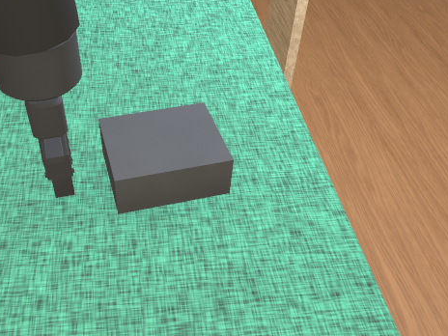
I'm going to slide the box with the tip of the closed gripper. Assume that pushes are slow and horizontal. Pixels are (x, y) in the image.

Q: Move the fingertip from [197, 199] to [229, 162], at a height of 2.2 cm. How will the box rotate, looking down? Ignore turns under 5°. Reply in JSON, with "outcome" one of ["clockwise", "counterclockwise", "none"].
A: {"outcome": "counterclockwise"}
